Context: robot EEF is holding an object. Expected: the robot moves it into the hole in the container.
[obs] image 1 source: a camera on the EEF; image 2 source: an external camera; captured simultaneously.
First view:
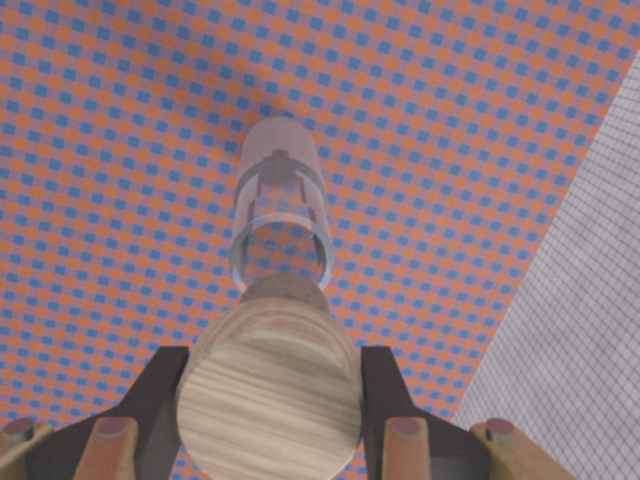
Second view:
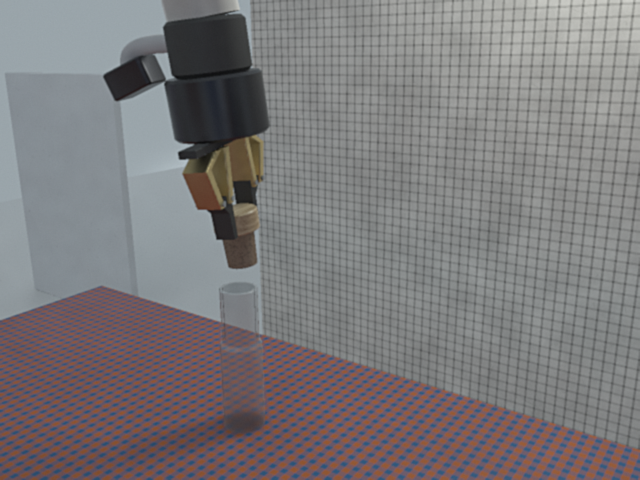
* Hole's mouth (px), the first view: (282, 262)
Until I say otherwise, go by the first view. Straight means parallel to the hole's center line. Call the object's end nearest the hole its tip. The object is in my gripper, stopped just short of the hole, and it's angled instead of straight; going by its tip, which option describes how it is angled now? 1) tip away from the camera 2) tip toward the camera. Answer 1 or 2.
1
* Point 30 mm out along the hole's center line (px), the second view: (236, 253)
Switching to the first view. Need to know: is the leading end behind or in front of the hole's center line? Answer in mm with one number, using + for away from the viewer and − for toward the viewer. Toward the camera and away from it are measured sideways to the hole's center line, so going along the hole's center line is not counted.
5.1
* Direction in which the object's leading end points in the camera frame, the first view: [0.00, -0.30, 0.95]
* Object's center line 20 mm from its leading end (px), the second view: (239, 240)
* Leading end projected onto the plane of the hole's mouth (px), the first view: (282, 278)
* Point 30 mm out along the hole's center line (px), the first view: (283, 314)
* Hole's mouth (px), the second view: (238, 287)
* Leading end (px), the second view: (242, 263)
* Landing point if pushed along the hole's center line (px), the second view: (243, 288)
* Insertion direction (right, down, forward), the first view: [-0.07, -0.38, 0.92]
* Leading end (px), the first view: (283, 314)
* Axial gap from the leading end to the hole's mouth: 21.7 mm
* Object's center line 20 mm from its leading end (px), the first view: (278, 352)
